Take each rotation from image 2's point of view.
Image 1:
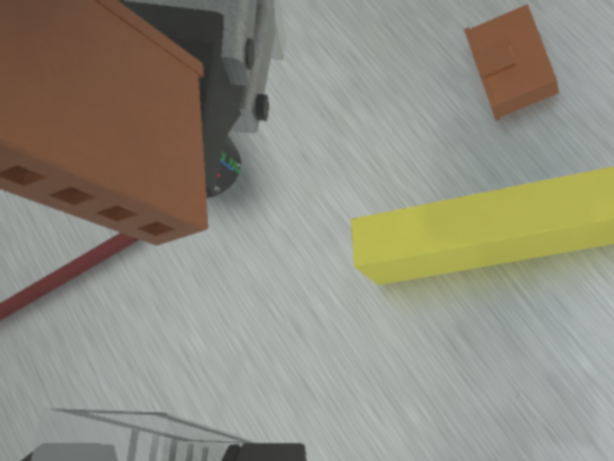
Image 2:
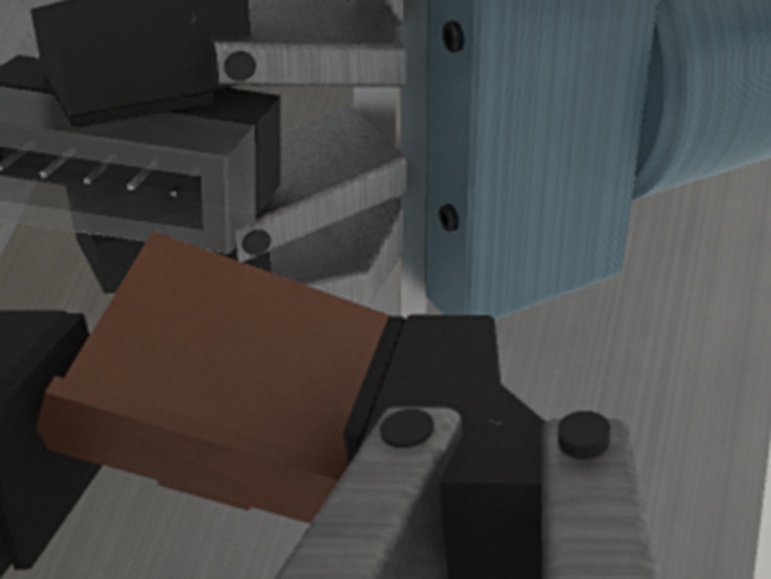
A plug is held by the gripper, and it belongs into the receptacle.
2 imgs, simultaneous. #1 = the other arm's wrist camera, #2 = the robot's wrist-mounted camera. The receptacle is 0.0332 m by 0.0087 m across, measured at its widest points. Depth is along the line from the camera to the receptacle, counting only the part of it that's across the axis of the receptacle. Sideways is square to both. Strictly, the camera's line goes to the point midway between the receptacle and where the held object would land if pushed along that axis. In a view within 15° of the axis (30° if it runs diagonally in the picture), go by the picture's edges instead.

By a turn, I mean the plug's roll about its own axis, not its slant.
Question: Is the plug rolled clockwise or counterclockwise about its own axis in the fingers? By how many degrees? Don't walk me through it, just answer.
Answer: 27.4 deg clockwise
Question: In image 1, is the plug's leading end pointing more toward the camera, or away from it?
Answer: toward
